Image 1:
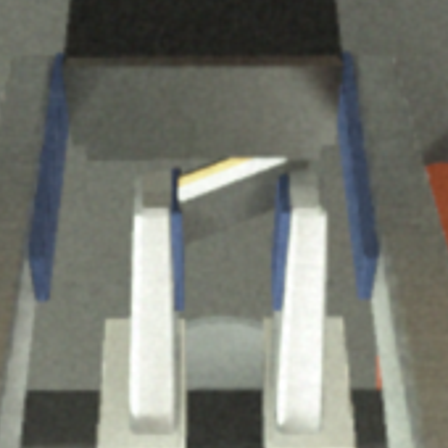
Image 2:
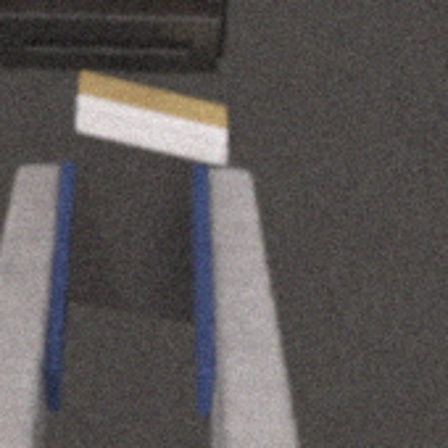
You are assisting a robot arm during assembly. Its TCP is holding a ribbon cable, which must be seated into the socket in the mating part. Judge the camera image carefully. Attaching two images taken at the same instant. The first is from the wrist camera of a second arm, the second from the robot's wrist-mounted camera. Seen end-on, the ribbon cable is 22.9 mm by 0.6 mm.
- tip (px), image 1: [249, 150]
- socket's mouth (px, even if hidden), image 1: [203, 129]
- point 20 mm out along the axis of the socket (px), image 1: [203, 205]
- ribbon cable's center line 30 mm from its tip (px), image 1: [242, 213]
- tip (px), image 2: [154, 90]
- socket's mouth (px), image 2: [108, 45]
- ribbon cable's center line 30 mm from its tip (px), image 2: [149, 282]
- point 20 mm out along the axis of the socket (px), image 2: [103, 140]
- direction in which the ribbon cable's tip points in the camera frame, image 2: [0.02, -0.80, 0.60]
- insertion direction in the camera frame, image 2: [0.00, -0.63, 0.78]
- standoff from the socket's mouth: 7.7 mm
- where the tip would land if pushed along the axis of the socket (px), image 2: [154, 55]
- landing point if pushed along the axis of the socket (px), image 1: [250, 119]
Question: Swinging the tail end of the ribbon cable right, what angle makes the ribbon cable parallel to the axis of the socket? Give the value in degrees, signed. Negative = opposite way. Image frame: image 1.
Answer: +1
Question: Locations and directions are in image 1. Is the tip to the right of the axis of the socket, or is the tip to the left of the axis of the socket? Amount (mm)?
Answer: right, 6.9 mm
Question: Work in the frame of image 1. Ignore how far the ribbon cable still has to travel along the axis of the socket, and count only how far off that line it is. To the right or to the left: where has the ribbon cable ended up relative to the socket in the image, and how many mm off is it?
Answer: To the right, 6.9 mm
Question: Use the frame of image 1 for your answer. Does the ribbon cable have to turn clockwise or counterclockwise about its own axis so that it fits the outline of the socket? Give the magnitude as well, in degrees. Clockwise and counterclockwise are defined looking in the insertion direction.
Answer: counterclockwise, 22°
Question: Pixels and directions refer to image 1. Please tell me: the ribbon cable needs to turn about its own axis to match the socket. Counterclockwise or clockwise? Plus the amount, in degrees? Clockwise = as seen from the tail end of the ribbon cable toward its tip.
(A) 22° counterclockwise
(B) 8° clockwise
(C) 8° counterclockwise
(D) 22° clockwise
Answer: A
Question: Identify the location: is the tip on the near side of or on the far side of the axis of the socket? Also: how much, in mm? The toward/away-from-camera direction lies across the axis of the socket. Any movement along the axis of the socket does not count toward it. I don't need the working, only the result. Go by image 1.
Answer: far side, 2.0 mm
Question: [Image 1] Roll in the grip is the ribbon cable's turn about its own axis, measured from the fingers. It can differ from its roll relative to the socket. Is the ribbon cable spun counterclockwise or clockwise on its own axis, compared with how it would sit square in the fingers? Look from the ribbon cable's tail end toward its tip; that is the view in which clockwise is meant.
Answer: clockwise
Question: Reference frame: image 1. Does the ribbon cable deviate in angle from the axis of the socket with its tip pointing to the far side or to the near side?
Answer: near side
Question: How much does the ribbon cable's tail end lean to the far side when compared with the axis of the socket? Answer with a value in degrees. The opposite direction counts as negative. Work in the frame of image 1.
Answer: +14
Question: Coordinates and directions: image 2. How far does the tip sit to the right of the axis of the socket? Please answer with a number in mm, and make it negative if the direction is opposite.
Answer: +7.0
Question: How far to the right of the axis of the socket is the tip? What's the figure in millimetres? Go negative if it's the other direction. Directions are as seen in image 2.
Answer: +7.0
